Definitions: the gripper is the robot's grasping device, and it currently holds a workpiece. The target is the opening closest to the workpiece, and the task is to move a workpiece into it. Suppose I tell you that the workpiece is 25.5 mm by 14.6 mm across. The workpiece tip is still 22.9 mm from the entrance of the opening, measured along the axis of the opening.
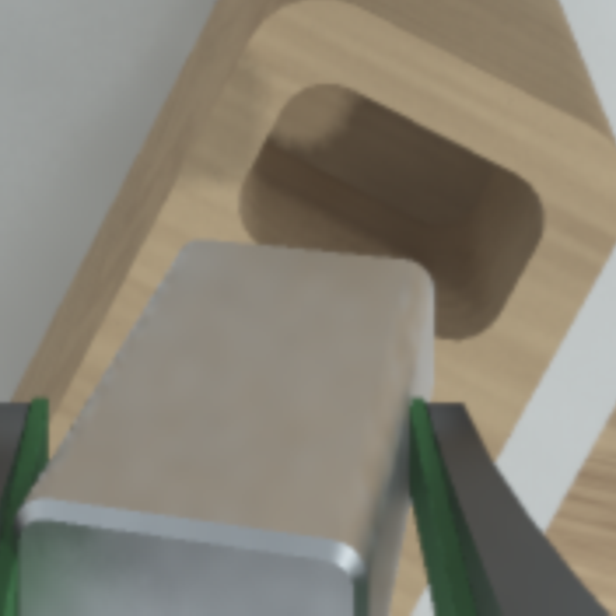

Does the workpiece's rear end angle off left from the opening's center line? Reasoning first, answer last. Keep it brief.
Tip at (304, 320)
30 mm back along its center line: (239, 484)
If it were straight, that would be at (297, 523)
The difference has a component of 56.8 px left
At about 12.51 px/mm, that's 56.8 / 12.51 = 4.5 mm
Its rear end leans asin(4.5 / 30) = 9° that way, so its tip points right
So: Yes
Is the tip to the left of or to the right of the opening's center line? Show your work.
Tip at (304, 320), opening at (390, 212)
Gap along the axis ≈ 22.9 mm
Pushed straight in, it lands at (307, 210)
Its miss has a component of 82.6 px left
Scale that way ≈ 8.94 px/mm
Offset = 82.6 / 8.94 = 9.2 mm
So: Left
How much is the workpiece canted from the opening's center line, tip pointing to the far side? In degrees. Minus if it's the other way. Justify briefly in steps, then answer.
Tip at (304, 320)
30 mm back along its center line: (239, 484)
If it were straight, that would be at (297, 523)
The difference has a component of 33.5 px to the near side
At about 11.94 px/mm, that's 33.5 / 11.94 = 2.8 mm
Its rear end leans asin(2.8 / 30) = 5° that way, so its tip points to the far side
So: 5
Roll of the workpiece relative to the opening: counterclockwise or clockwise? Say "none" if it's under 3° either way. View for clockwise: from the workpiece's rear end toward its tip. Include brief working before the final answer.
Across its tip, its midline runs from (187, 306) to (424, 333)
Matched to the opening, that would run from (200, 254) to (411, 387)
So it's rolled about 27° counterclockwise
So: Counterclockwise
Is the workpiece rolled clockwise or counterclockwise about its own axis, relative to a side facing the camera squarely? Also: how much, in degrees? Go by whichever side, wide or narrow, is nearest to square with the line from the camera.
20° counterclockwise
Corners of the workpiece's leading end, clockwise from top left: (188, 242), (425, 267), (424, 400), (186, 371)
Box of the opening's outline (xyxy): [238, 86, 544, 338]
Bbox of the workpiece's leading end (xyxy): [186, 242, 425, 400]
